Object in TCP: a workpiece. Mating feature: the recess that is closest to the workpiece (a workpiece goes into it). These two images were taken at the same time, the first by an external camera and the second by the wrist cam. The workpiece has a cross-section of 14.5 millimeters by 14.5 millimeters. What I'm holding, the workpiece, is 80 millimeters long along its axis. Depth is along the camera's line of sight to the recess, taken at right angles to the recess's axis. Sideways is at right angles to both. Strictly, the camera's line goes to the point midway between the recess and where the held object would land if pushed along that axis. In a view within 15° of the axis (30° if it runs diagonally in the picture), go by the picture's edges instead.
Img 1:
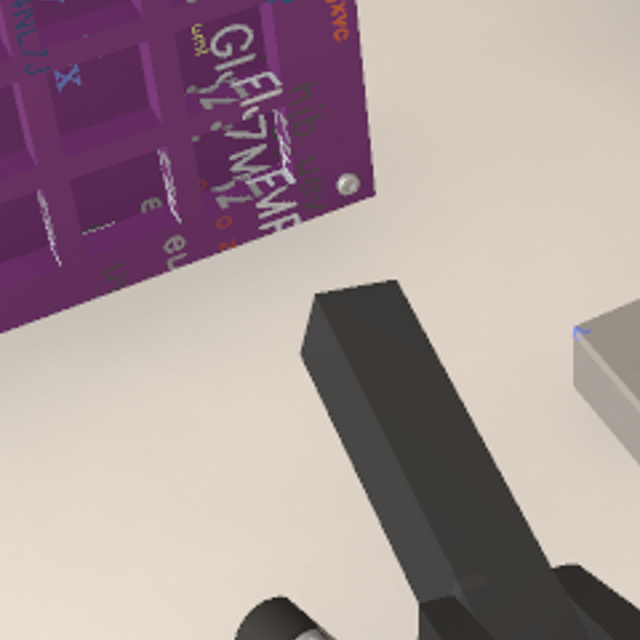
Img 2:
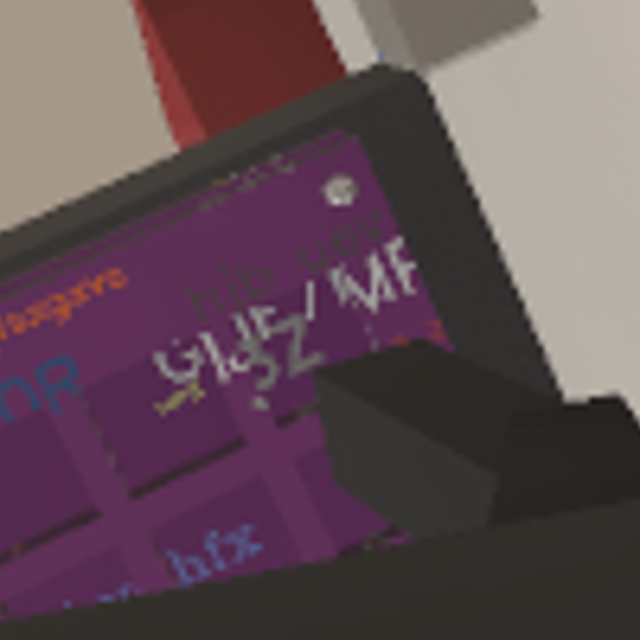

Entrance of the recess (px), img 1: (244, 160)
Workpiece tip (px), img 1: (346, 314)
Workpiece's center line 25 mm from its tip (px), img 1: (406, 432)
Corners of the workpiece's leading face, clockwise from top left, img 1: (316, 293), (390, 279), (375, 333), (302, 347)
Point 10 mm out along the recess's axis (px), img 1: (266, 191)
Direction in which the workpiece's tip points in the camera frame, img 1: [-0.41, -0.64, 0.65]
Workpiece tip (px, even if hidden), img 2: (375, 408)
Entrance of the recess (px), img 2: (309, 348)
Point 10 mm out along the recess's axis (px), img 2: (319, 362)
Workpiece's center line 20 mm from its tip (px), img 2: (436, 443)
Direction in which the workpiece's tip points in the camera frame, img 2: [-0.44, -0.10, 0.89]
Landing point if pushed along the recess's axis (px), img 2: (325, 341)
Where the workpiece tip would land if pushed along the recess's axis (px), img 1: (245, 171)
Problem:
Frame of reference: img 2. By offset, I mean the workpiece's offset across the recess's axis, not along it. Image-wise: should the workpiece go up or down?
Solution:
Down
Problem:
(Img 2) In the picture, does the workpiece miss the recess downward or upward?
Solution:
It misses upward in the picture.
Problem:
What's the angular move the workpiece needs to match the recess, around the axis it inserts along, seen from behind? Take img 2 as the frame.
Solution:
12 degrees counterclockwise
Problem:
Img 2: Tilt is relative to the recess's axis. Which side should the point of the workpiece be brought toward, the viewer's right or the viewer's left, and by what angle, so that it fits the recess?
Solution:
The viewer's right, 11°
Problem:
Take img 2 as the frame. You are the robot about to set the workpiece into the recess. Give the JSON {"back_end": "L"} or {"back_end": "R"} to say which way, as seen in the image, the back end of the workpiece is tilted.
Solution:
{"back_end": "R"}
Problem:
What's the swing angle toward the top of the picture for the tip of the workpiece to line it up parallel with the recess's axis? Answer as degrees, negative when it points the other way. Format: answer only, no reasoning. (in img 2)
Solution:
1
